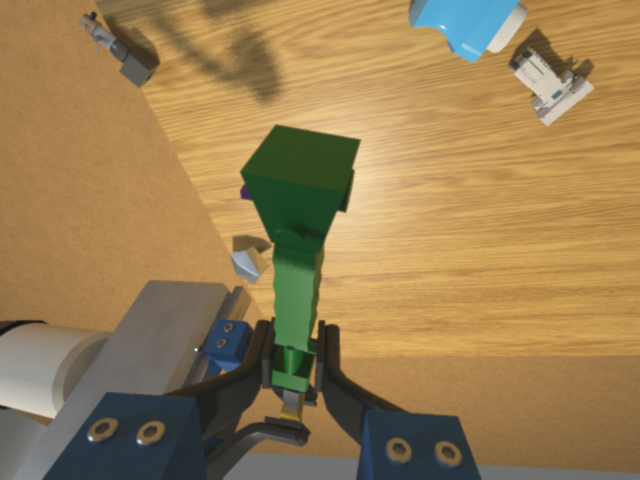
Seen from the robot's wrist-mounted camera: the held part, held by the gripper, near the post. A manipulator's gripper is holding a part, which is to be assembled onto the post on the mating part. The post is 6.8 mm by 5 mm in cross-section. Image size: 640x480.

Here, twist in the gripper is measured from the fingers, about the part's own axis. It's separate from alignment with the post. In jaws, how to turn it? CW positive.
-10°

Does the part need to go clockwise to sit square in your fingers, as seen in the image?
No

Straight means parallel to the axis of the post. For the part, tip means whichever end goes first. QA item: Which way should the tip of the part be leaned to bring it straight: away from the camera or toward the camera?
The tip should be leaned 6° away from the camera.

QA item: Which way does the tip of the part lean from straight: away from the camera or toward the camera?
The tip leans 6° toward the camera.

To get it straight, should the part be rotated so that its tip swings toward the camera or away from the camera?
Away from the camera
